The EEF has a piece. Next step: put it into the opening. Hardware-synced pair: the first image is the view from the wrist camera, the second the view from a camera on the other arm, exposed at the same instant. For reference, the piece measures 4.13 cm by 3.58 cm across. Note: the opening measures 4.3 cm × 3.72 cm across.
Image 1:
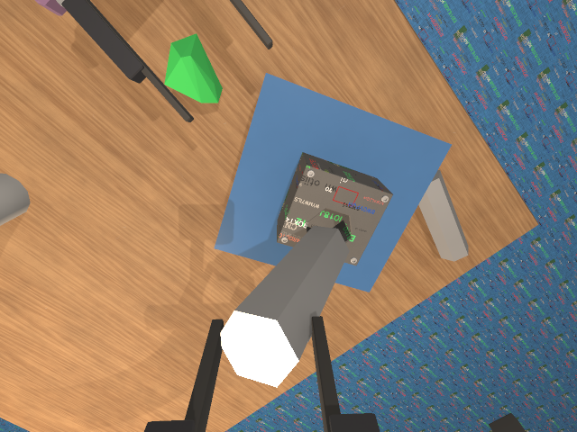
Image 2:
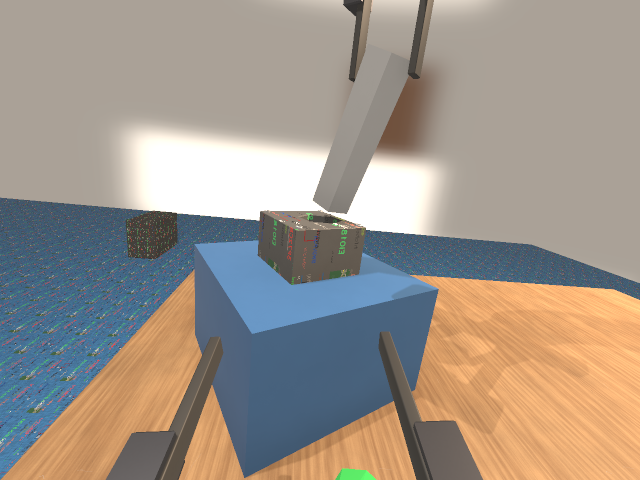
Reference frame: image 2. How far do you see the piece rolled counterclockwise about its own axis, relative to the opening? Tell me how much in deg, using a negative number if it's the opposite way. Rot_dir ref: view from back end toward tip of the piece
20
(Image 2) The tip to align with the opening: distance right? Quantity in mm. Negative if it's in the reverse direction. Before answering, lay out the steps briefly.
Tip at (331, 202), opening at (320, 218)
Gap along the axis ≈ 16.6 mm
Pushed straight in, it lands at (329, 219)
Its miss has a component of 8.9 px right
Scale that way ≈ 0.99 px/mm
Offset = 8.9 / 0.99 = 9.0 mm
=> -9.0
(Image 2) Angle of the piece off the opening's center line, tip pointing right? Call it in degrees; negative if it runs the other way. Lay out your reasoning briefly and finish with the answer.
Tip at (331, 202)
50 mm back along its center line: (350, 155)
If it were straight, that would be at (337, 150)
The difference has a component of 12.5 px right
At about 1.08 px/mm, that's 12.5 / 1.08 = 11.6 mm
Its back end leans asin(11.6 / 50) = 13° that way, so its tip points left
=> -13
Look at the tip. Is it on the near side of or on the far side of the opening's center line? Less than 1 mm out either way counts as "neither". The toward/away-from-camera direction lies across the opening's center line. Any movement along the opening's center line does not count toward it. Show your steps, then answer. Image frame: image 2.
Image 2: tip at (331, 202), opening at (320, 218)
Image 1: tip at (324, 247), opening at (329, 231)
Let g be the gap along the axis, d the offset away from image 2's camera, and s the offset to the right in image 2
s ≈ 8.9 mm
In image 2 it looks 16.6 mm out along the axis: 0.98 g + 0.19 d = 16.6
In image 1 it looks 11.8 mm out along the axis: 0.47 g + 0.85 d + 0.24 s = 11.8
Solving: g = 16.5 mm, d = 2.2 mm
=> far side
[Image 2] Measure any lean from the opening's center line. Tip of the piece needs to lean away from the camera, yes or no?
No
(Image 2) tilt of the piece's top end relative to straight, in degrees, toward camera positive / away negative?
+19°
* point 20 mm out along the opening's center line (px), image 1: (333, 241)
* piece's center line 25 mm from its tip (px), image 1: (316, 258)
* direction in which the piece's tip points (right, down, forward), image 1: [0.35, -0.26, 0.90]
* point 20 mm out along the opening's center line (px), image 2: (322, 198)
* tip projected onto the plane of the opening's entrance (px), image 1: (322, 238)
